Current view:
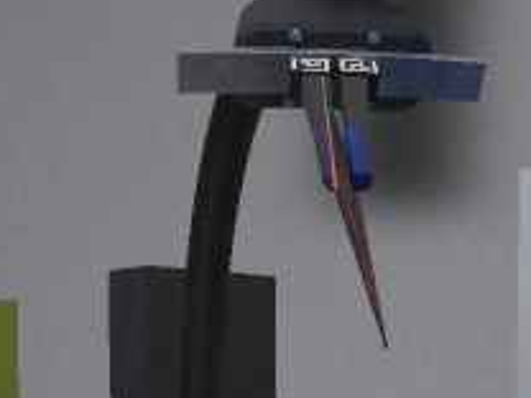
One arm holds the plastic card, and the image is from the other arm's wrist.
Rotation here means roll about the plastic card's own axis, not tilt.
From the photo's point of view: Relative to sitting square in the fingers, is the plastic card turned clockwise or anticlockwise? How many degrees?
Anticlockwise, 20 deg
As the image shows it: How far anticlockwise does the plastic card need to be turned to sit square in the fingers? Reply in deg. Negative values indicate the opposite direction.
-20
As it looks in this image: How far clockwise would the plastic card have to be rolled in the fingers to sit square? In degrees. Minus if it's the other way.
20
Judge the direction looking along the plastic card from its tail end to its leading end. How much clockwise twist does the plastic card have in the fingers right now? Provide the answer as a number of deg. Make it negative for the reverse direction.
20
